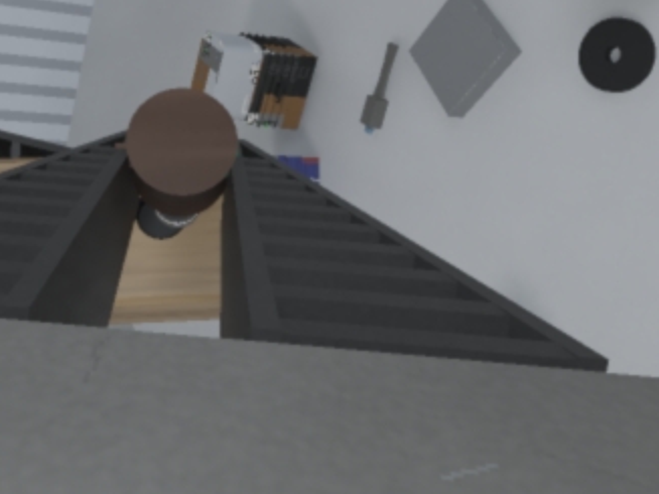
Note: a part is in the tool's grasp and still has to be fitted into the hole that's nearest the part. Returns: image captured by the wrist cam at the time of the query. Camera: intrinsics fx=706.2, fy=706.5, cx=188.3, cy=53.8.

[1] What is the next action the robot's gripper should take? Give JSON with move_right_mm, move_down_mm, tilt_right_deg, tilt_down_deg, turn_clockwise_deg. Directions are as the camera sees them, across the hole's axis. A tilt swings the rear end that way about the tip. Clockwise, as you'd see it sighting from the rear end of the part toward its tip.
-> {"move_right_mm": -3.8, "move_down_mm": -1.4, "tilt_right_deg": -1, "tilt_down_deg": -2, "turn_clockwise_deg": 0}
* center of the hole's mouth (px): (161, 212)
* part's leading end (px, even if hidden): (177, 205)
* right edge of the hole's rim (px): (186, 212)
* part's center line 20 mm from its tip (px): (179, 182)
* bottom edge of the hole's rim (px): (161, 237)
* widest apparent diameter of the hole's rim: 50 px
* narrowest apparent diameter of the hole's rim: 49 px
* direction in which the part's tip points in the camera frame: [-0.03, 0.42, 0.91]
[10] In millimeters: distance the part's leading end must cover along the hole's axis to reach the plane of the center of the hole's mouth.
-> Can't tell exactly when looking along the axis: probably 5 to 23 mm. A look from the side would help.
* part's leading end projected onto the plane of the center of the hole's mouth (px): (177, 218)
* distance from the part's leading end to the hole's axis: 4 mm
